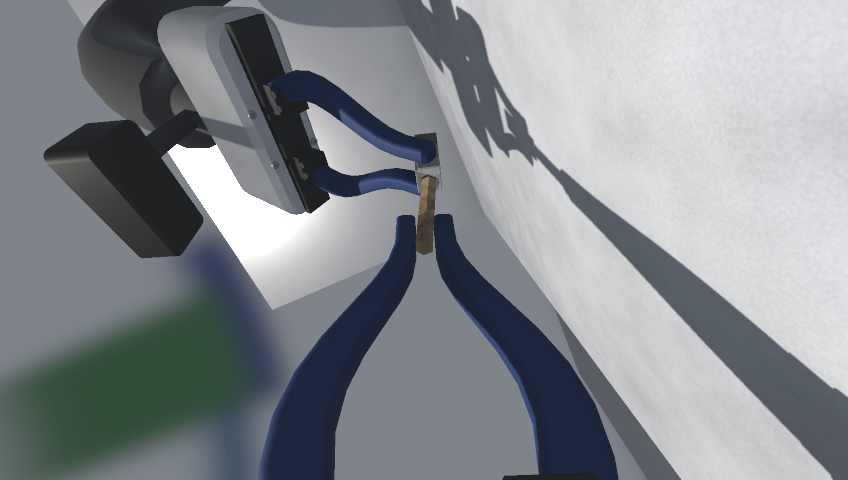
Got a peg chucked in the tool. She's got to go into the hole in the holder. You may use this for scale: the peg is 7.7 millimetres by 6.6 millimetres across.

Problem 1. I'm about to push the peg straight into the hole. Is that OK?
No. Tilt the peg's back end 5 degrees right, pivoting on its tip. Turn it 6 degrees counterclockwise, as seen from its back end. Then slide it straight in.

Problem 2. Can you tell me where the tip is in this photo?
(428, 183)

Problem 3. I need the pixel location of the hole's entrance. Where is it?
(428, 180)

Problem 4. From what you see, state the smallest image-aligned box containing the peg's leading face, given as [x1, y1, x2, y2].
[421, 176, 436, 189]

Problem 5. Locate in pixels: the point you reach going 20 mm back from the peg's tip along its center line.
(427, 209)

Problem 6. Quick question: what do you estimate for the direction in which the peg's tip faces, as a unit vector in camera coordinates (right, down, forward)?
[0.06, -0.68, 0.73]

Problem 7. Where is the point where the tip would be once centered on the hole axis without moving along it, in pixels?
(429, 183)

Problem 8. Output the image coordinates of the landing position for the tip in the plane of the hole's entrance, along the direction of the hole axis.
(428, 180)
